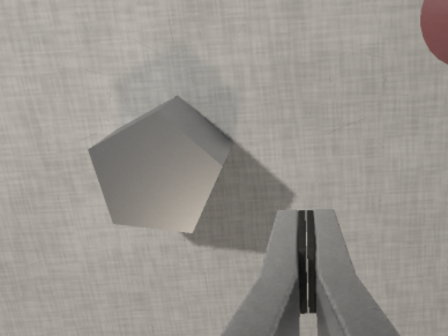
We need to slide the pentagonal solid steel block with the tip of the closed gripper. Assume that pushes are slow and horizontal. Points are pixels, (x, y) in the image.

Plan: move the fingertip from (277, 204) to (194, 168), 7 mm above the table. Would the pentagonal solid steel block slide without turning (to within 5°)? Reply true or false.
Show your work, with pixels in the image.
In the image, it goes mostly left.
The center of mass is at (165, 165). Projected to the push's height, it's at (171, 157).
The push's line passes through the center of mass.
Pushing left, through the center of mass, slides it with almost no turn.
Answer: true
